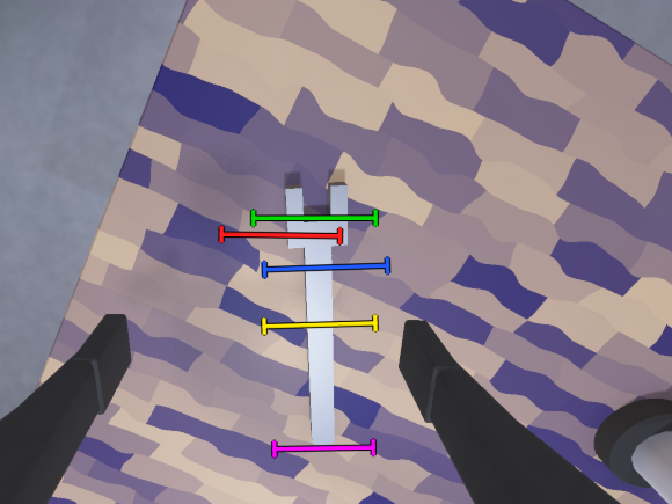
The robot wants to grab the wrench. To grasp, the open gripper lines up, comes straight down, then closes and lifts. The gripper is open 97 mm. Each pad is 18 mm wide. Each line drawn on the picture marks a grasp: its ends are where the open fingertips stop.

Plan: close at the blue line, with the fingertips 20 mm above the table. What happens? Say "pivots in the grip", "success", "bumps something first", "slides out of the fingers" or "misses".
misses
